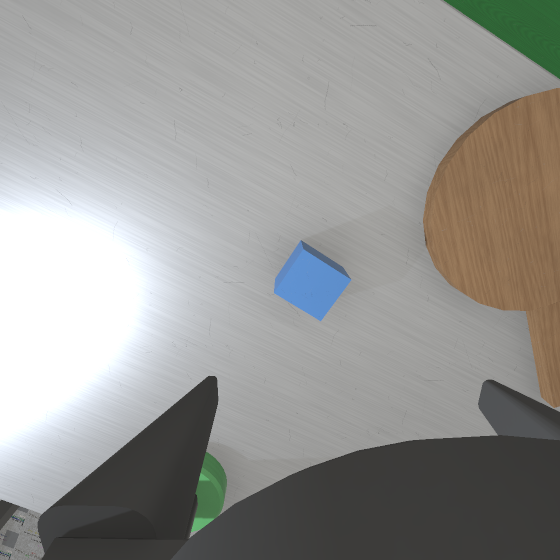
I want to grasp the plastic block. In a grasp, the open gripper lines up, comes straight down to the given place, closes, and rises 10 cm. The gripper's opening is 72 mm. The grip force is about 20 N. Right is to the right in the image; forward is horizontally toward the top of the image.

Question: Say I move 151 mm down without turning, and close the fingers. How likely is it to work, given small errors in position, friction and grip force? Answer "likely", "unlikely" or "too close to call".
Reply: too close to call
